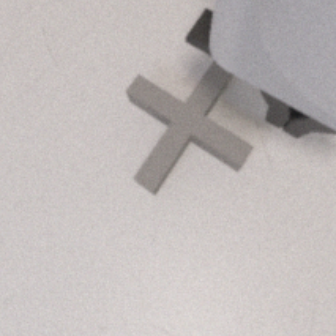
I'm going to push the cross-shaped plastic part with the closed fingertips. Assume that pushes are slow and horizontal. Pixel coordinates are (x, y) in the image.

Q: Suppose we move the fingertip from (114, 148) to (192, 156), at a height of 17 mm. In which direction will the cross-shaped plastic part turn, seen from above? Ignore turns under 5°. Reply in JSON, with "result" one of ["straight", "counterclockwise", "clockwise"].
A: {"result": "counterclockwise"}
